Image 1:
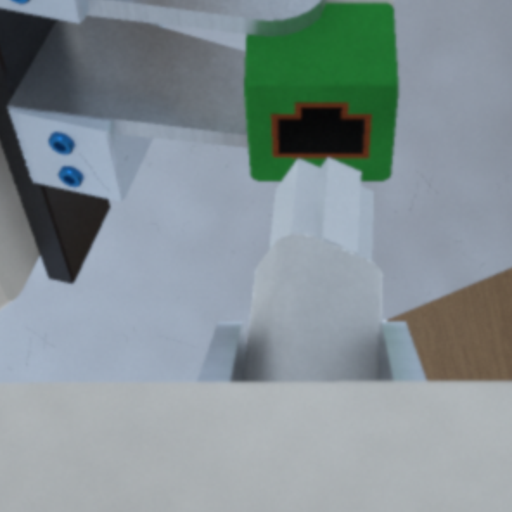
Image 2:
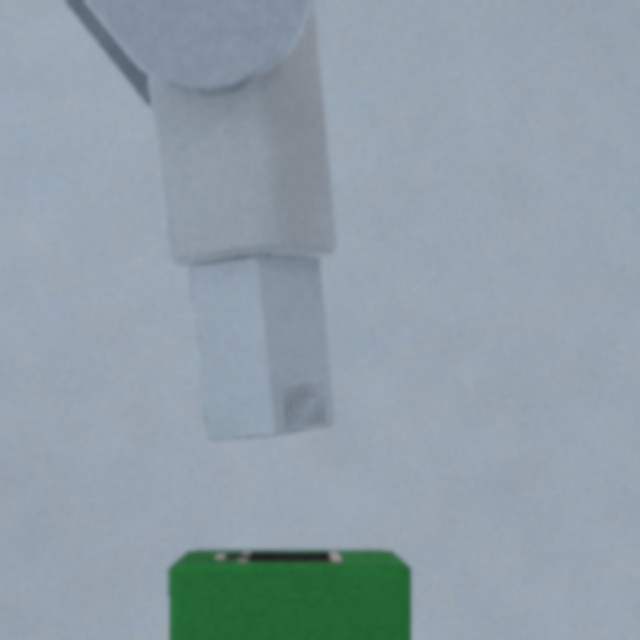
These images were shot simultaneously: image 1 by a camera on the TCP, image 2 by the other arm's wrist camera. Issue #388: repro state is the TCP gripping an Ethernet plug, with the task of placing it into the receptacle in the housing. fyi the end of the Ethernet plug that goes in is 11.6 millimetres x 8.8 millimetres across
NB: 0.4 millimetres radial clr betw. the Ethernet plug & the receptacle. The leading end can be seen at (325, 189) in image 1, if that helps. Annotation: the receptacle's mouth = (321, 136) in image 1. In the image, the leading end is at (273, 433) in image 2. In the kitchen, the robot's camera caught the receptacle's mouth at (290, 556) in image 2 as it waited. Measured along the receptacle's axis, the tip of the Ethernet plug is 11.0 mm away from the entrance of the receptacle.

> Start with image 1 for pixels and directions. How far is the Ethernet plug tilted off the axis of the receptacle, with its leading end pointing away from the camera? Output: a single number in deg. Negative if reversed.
6
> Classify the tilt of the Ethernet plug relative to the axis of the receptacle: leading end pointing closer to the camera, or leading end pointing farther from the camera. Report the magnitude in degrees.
6° farther
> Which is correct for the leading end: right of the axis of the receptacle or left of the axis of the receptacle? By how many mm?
0.5 mm right
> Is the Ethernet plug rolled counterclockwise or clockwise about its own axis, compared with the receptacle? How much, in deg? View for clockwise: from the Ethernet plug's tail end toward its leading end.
28° clockwise
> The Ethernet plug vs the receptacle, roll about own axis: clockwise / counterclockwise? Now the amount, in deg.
28° clockwise
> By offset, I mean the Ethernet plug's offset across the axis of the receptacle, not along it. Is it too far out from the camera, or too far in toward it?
Too far in toward the camera, 1.4 mm.
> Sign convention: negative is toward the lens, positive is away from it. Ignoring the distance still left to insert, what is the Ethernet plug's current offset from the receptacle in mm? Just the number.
-1.4
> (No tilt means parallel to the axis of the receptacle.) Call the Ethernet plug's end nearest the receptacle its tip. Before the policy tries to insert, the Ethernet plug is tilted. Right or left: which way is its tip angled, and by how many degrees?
Right, 3 degrees
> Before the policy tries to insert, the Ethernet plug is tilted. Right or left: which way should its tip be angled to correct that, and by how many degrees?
Left, 3 degrees
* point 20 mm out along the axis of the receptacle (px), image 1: (322, 248)
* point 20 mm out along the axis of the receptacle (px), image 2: (290, 330)
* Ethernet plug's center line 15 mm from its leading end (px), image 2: (256, 260)
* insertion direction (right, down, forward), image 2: [0.00, 0.99, 0.14]
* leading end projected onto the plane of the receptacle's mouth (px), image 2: (274, 556)
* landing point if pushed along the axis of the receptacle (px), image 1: (324, 129)
